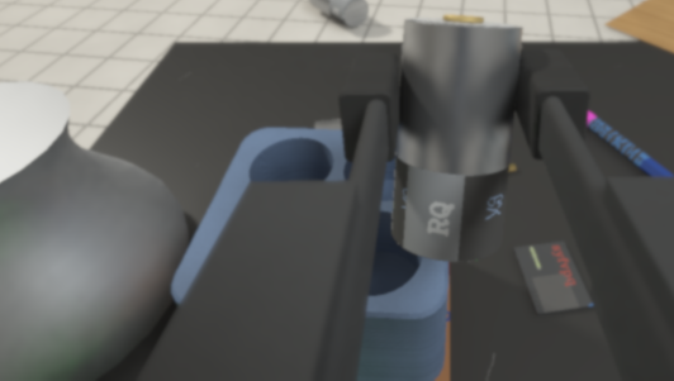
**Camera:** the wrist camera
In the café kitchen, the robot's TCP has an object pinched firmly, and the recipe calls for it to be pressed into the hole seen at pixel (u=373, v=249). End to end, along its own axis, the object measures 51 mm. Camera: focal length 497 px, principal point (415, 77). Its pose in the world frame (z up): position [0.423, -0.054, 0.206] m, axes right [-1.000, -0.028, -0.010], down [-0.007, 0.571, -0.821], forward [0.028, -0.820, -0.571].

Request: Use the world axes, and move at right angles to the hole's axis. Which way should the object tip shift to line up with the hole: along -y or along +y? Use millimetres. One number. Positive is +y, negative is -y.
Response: -12.9
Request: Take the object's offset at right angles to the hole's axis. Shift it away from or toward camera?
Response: Away
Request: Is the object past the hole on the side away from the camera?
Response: No
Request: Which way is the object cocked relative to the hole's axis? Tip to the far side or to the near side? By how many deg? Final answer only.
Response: 26 degrees to the near side
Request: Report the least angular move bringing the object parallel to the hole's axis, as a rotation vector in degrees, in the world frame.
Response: [-26, 4, 0]
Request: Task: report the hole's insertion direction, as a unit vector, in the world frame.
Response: [0.00, 0.00, -1.00]
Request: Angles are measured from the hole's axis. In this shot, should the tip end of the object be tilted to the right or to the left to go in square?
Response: It should be tilted to the right.
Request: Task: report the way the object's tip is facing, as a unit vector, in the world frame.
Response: [0.06, 0.44, -0.90]
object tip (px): (446, 234)
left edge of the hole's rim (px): (323, 252)
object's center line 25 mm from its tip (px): (454, 131)
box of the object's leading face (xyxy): [391, 210, 501, 263]
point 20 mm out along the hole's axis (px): (369, 202)
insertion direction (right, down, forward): [0.01, 0.82, 0.57]
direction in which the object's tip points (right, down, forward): [-0.06, 0.99, 0.16]
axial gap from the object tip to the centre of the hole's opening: 24.4 mm
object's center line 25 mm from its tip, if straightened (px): (449, 157)
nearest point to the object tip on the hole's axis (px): (368, 191)
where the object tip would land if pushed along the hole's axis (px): (443, 293)
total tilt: 26 degrees
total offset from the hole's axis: 23.7 mm
